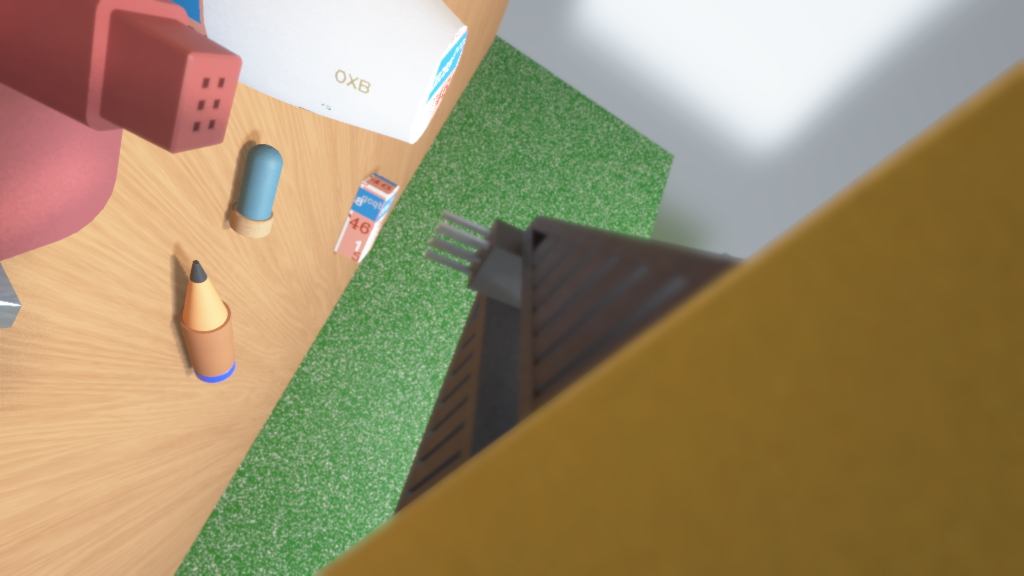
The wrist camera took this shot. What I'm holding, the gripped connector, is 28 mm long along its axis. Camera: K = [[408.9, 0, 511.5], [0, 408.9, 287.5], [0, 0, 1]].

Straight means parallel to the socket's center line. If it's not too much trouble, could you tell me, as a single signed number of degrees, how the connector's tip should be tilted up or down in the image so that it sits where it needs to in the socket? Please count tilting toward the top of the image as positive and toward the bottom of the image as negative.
+6°

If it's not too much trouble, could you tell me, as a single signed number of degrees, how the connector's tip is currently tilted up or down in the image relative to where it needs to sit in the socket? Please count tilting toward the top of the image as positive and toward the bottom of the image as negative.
-6°

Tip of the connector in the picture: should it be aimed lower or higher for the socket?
higher

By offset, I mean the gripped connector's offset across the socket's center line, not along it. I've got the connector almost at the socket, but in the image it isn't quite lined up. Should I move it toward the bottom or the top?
top

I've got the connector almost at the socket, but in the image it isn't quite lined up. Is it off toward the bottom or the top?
bottom

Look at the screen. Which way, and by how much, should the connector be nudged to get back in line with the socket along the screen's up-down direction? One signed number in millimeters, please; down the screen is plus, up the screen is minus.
-1 mm

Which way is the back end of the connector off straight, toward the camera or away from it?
Away from the camera, by 6°.
